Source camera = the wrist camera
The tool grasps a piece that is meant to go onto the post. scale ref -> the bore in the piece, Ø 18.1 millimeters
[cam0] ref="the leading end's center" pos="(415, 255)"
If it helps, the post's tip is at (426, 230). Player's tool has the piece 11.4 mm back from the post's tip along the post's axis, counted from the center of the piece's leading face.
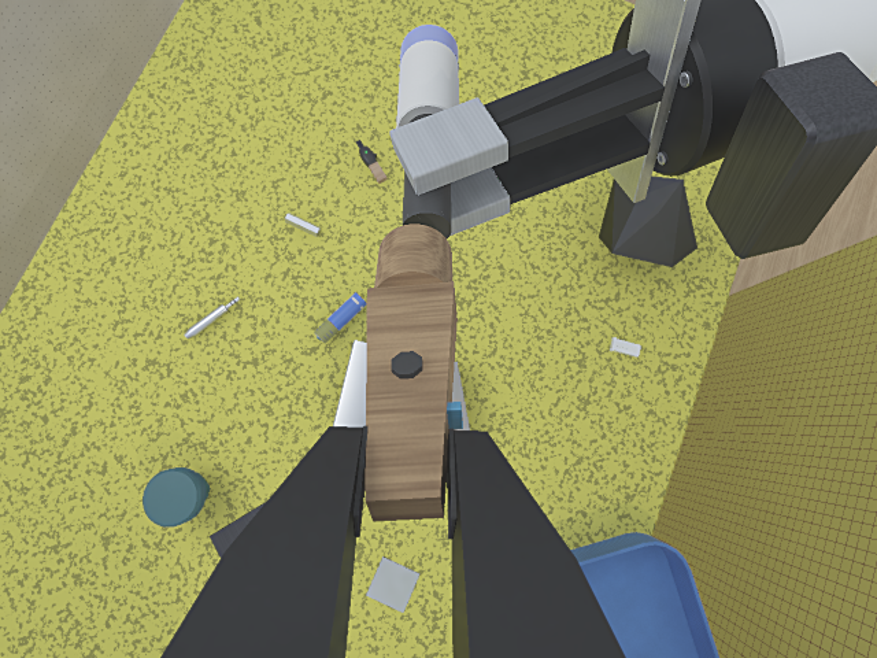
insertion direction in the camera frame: [0.00, -0.86, 0.51]
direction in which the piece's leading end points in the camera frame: [-0.01, -0.69, 0.73]
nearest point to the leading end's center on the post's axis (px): (426, 256)
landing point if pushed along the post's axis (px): (416, 228)
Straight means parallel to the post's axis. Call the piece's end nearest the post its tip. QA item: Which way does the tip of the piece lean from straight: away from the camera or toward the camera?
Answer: The tip leans 16° away from the camera.
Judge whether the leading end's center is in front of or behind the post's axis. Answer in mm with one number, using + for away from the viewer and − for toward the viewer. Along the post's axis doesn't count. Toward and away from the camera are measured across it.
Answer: -0.7
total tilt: 16°
